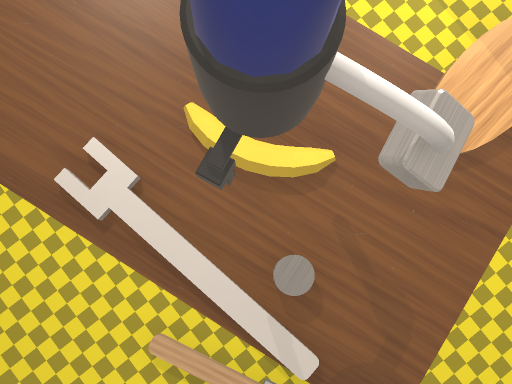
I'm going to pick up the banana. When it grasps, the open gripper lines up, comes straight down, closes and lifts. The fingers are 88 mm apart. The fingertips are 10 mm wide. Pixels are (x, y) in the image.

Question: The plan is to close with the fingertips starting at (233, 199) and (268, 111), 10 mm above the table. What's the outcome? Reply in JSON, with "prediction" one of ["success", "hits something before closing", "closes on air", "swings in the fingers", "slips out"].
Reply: {"prediction": "success"}
